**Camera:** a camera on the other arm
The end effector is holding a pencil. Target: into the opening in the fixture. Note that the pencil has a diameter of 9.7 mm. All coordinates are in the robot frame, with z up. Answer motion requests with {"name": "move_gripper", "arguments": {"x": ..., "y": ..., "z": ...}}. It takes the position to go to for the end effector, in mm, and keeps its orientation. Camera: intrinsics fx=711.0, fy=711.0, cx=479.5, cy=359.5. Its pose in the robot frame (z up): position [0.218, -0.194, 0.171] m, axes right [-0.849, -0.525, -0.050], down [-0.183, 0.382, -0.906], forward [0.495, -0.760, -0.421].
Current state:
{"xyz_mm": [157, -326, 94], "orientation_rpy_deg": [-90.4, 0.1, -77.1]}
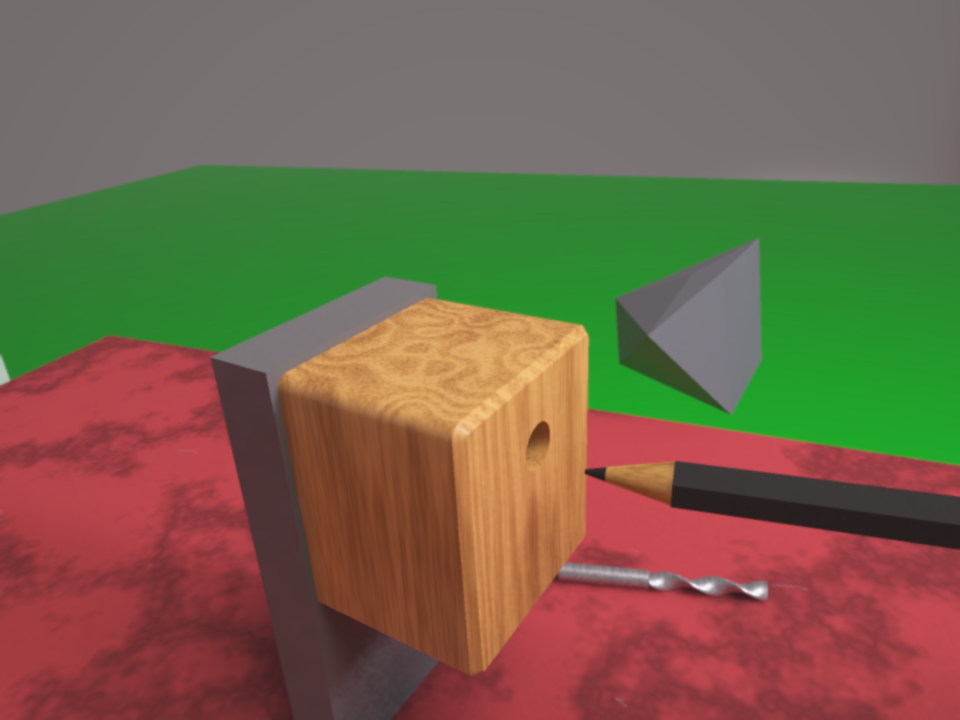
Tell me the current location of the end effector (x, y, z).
[157, -326, 94]
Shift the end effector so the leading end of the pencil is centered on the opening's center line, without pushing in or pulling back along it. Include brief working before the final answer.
Now at [157, -326, 94]
Move by [0, 0, 3]
x: 157 + 0 = 157
y: -326 + 0 = -326
z: 94 + 3 = 97
Answer: {"name": "move_gripper", "arguments": {"x": 157, "y": -326, "z": 97}}
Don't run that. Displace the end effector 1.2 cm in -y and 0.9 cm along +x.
{"name": "move_gripper", "arguments": {"x": 166, "y": -338, "z": 94}}
